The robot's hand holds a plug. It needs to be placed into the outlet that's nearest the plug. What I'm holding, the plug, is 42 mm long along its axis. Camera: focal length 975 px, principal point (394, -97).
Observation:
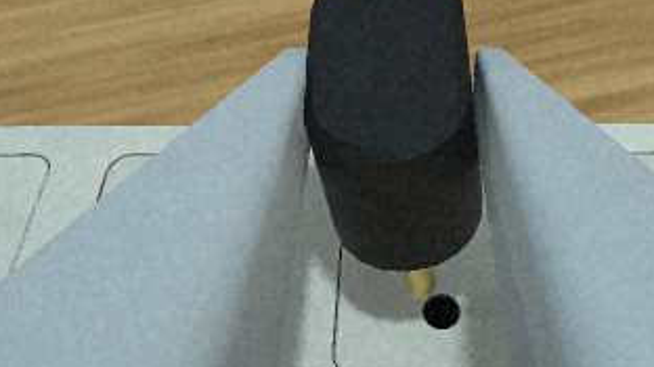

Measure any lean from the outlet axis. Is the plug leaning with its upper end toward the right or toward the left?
Its upper end is leaning toward the left.

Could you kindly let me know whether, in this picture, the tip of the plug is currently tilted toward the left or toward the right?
The tip is tilted toward the right.

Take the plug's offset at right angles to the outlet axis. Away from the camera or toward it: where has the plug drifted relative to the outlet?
Away from it

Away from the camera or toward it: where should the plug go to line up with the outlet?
Toward it

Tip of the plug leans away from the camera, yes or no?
Yes

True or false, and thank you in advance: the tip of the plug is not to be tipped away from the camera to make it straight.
True

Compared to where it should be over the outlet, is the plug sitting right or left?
left

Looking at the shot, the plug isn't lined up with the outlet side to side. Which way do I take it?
Right

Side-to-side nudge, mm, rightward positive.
3.0 mm
